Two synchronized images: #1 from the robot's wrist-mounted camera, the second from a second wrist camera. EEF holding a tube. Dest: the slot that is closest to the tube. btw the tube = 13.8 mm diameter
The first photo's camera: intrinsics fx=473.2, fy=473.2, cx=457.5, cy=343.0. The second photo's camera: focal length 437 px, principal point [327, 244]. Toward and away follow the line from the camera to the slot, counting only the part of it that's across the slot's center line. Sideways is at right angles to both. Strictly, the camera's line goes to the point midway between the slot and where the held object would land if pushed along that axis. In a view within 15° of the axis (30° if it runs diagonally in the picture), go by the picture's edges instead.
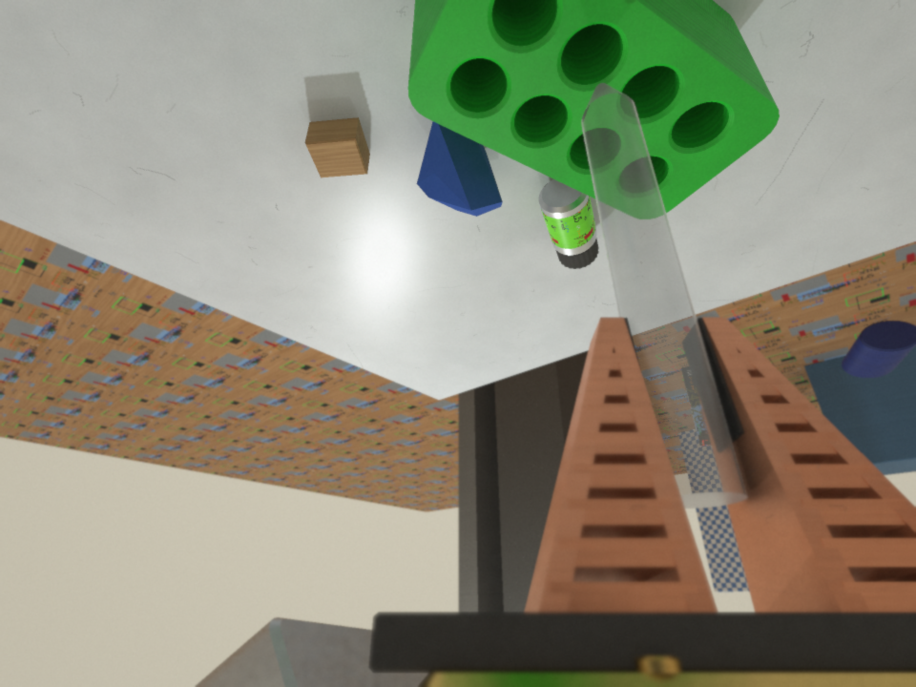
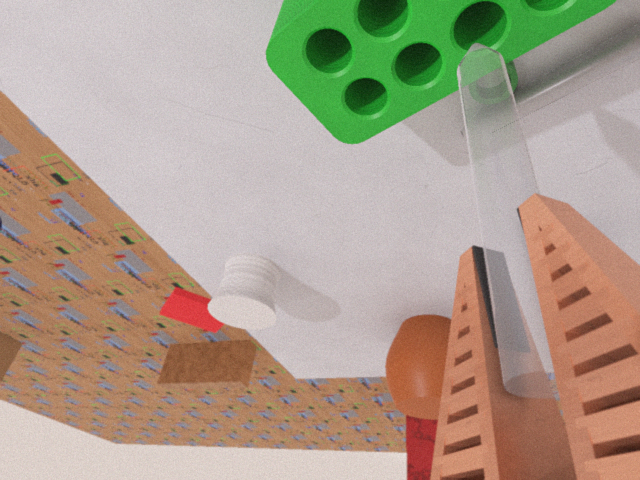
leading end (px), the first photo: [601, 88]
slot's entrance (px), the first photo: [592, 58]
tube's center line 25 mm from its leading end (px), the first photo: [616, 150]
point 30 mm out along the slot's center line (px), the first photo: [608, 128]
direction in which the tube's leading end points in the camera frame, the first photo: [0.00, -0.87, 0.49]
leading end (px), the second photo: [475, 48]
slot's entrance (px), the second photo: [480, 29]
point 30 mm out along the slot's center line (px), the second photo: [491, 80]
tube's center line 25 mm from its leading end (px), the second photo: [485, 94]
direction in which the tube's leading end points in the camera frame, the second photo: [0.09, -0.80, 0.60]
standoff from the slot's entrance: 11 mm
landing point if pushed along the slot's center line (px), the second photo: [472, 31]
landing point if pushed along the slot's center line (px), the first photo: [595, 65]
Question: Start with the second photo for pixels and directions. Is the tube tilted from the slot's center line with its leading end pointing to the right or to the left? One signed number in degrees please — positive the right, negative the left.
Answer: 0
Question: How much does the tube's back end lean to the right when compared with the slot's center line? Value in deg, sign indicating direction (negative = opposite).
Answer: 0
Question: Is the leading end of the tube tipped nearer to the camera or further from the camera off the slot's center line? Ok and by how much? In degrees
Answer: 0°
